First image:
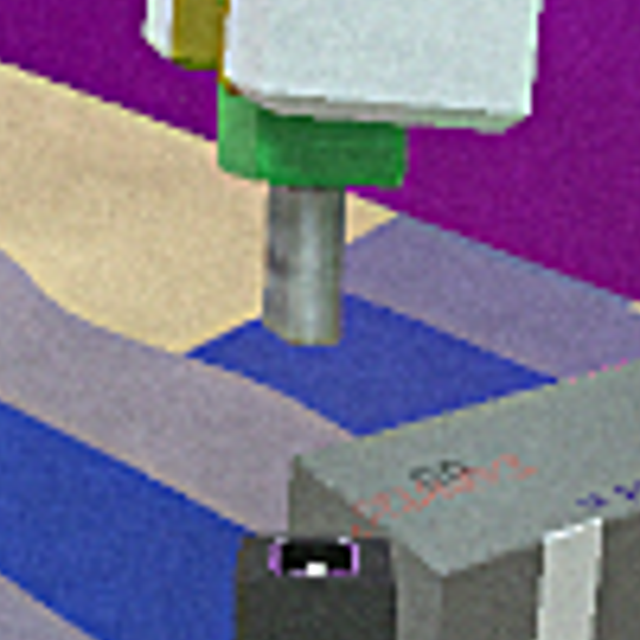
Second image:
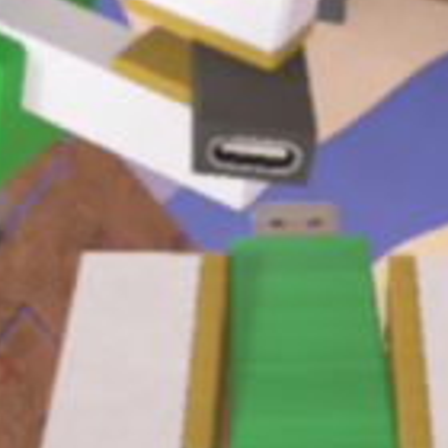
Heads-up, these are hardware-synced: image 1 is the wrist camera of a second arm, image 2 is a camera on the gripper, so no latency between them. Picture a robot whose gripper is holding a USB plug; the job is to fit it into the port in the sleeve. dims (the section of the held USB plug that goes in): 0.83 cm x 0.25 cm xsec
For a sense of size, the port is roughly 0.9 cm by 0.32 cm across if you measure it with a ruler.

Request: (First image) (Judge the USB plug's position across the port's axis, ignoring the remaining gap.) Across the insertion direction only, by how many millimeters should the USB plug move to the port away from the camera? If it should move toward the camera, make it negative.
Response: -3 mm
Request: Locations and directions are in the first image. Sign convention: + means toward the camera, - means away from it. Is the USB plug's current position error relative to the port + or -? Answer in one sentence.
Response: The error is -.
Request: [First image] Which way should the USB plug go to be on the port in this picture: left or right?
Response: right
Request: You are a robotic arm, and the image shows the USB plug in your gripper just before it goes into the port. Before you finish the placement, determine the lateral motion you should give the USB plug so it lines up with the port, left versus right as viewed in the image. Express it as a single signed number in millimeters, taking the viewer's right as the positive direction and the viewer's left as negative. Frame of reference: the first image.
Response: +1 mm
